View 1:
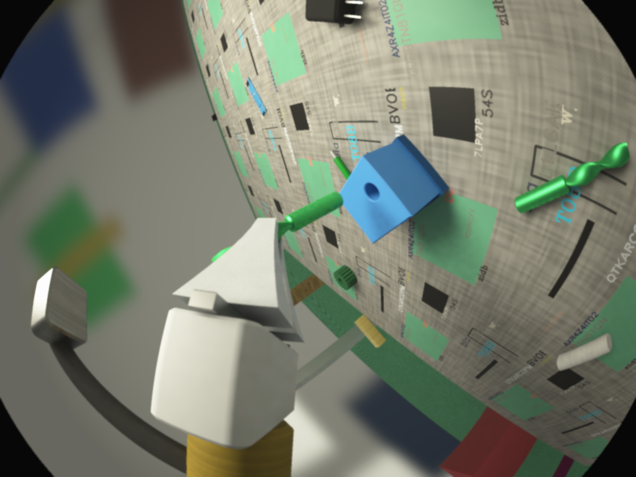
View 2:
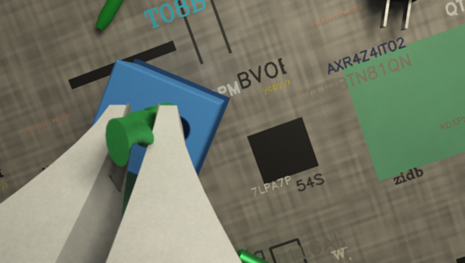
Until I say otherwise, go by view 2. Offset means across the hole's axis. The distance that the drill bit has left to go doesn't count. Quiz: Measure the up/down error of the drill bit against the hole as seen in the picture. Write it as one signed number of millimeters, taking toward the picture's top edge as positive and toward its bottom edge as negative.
+9.7 mm
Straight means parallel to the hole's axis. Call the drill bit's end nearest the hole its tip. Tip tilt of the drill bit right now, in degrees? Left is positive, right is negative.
+3°
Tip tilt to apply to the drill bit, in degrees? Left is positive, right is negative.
-3°
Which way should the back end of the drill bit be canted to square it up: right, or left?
It should be canted left.
